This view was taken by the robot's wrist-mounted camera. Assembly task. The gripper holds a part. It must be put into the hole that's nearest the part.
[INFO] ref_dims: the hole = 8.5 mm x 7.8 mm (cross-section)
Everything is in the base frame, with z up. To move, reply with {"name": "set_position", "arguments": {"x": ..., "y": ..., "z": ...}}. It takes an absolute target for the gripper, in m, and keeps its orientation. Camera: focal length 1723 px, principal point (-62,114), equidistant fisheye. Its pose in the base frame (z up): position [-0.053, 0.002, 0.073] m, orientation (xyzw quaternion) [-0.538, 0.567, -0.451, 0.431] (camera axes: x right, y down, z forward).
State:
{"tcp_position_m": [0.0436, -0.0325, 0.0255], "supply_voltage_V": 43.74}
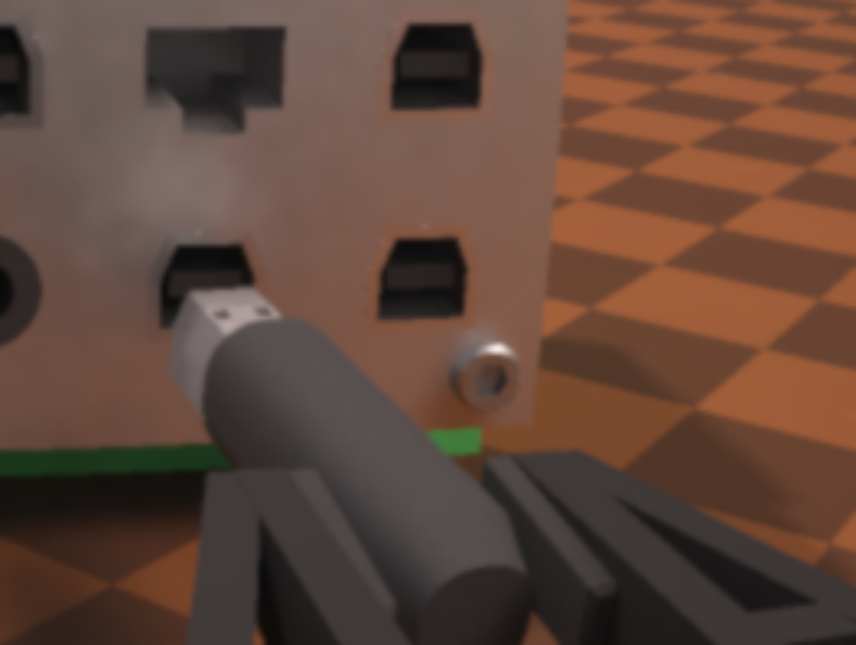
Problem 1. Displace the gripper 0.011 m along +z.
{"name": "set_position", "arguments": {"x": 0.0436, "y": -0.0325, "z": 0.0365}}

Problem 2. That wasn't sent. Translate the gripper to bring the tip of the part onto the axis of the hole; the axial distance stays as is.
{"name": "set_position", "arguments": {"x": 0.0436, "y": -0.0333, "z": 0.0265}}
